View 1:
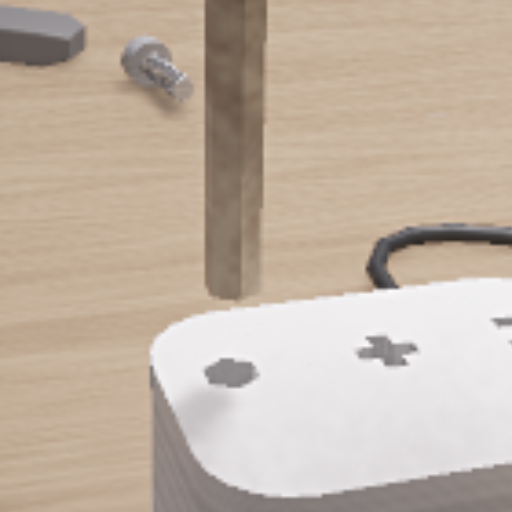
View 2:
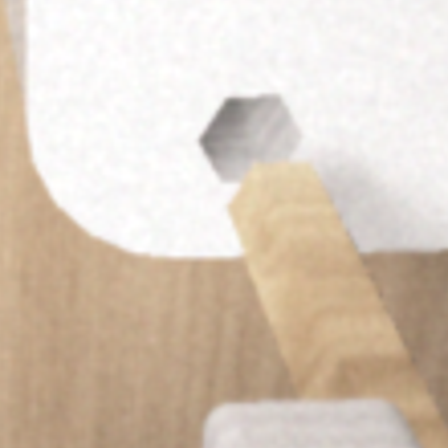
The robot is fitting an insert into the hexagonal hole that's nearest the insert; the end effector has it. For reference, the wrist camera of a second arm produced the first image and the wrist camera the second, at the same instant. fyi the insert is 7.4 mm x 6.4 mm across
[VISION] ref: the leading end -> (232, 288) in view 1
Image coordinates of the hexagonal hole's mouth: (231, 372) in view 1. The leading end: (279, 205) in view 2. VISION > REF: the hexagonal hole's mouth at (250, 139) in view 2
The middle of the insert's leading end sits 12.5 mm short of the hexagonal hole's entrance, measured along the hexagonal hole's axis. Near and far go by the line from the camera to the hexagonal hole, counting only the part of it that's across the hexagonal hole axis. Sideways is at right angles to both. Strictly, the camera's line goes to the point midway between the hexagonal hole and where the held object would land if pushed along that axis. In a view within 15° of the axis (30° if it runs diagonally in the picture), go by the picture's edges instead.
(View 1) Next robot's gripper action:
It's lined up and straight, so guide it straight in.
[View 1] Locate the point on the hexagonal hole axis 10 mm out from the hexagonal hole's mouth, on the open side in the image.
(232, 305)
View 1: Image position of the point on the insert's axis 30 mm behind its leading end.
(235, 65)
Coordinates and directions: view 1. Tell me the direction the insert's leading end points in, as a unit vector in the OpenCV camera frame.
[-0.04, 0.90, 0.44]
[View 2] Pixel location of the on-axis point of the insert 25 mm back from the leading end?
(354, 373)
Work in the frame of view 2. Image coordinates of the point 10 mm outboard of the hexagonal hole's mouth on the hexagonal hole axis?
(273, 190)
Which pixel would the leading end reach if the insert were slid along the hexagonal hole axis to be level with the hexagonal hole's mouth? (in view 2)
(249, 139)
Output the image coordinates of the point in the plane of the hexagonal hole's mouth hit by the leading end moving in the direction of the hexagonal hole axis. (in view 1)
(231, 372)
